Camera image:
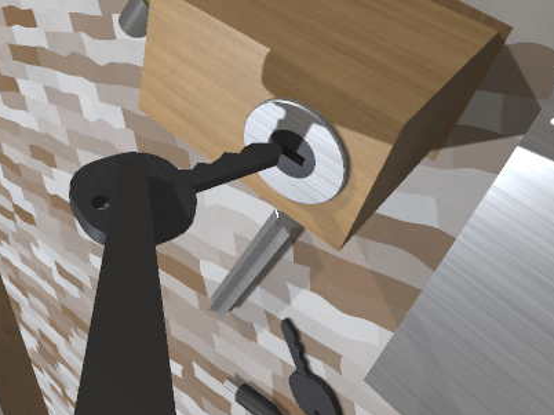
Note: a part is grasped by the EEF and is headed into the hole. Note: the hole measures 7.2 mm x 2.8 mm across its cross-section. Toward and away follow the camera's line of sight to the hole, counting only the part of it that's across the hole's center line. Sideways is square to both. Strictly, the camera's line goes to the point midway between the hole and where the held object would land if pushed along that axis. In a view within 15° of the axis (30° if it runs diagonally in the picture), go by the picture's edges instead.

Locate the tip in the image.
(278, 149)
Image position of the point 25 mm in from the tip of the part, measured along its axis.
(190, 178)
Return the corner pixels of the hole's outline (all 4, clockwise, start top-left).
(279, 141), (305, 158), (302, 166), (276, 150)
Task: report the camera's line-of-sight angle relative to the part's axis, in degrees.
53
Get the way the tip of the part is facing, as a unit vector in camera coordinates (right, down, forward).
[0.87, -0.24, 0.44]
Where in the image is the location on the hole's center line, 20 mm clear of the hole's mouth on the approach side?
(239, 197)
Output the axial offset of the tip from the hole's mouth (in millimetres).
1
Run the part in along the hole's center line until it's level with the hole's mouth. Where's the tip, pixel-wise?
(279, 148)
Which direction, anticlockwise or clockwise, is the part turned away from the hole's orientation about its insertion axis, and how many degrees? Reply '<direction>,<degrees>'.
anticlockwise,6
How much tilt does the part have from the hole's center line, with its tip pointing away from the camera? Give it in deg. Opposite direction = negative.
-4
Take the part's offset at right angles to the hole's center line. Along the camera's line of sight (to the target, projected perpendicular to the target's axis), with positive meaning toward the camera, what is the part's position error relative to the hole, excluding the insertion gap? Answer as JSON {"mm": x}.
{"mm": -1}
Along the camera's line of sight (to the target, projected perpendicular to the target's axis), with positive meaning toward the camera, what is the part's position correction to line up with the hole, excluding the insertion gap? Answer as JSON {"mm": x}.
{"mm": 1}
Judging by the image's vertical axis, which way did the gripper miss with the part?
Up
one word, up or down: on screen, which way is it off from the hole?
up
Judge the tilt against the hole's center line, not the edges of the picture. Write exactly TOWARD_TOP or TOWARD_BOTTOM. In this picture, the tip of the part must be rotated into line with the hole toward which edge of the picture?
TOWARD_TOP
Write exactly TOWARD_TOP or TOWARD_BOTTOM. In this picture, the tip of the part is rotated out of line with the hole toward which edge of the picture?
TOWARD_BOTTOM
